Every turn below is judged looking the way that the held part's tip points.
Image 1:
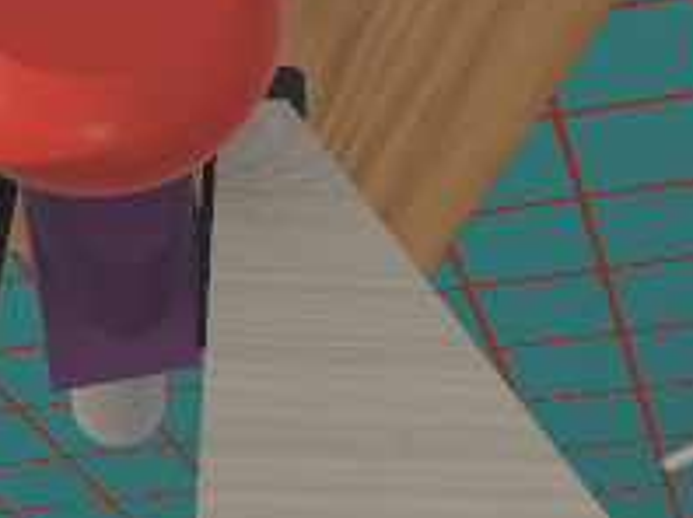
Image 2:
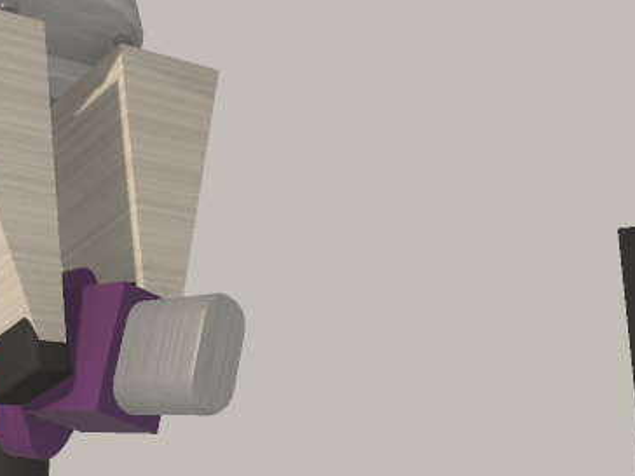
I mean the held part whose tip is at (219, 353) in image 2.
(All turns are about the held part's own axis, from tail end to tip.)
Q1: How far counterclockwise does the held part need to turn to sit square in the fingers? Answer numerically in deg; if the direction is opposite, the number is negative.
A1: -13
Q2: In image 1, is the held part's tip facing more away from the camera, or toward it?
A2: away
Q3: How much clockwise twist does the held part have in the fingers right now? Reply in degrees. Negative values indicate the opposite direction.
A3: -13
